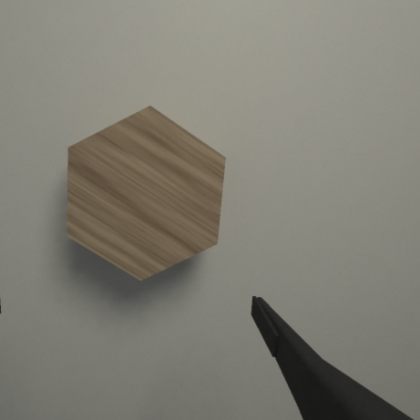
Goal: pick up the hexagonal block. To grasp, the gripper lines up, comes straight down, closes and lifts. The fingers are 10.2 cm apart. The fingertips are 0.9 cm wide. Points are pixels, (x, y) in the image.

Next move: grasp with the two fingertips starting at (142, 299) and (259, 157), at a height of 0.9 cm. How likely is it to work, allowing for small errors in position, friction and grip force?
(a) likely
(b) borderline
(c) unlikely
c
